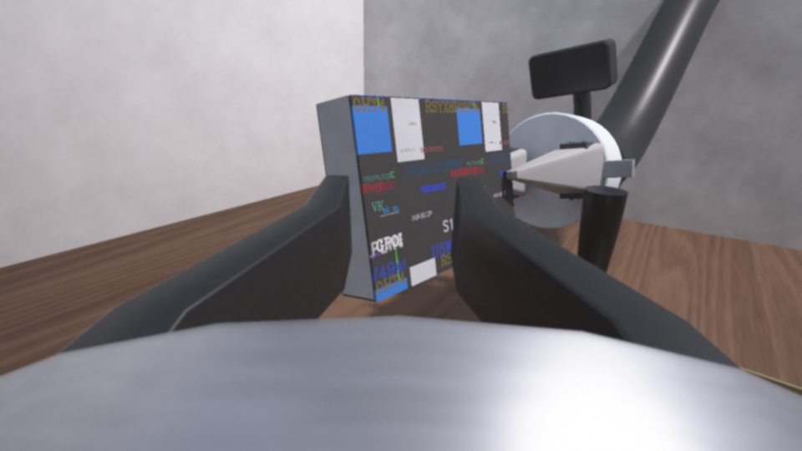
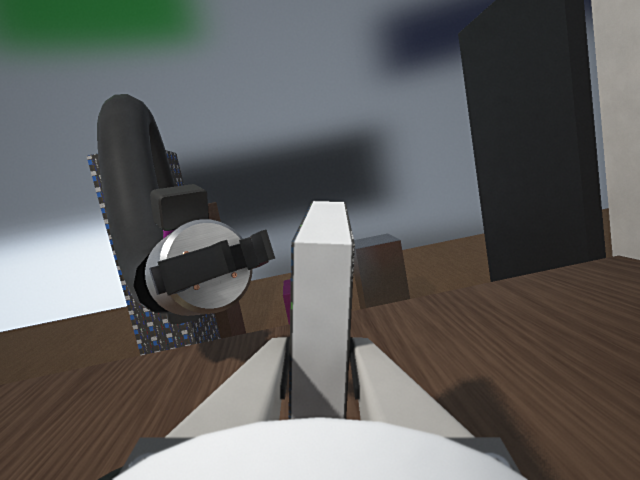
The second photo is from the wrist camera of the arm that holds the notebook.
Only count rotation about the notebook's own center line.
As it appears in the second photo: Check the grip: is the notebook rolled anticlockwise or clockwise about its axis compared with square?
clockwise
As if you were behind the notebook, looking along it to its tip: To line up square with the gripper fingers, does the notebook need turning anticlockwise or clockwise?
anticlockwise
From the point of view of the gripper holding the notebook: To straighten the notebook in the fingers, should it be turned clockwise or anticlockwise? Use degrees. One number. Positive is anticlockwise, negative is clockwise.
2
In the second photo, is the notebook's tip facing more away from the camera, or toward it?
away
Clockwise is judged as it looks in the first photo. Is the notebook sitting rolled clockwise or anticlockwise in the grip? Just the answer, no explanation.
anticlockwise
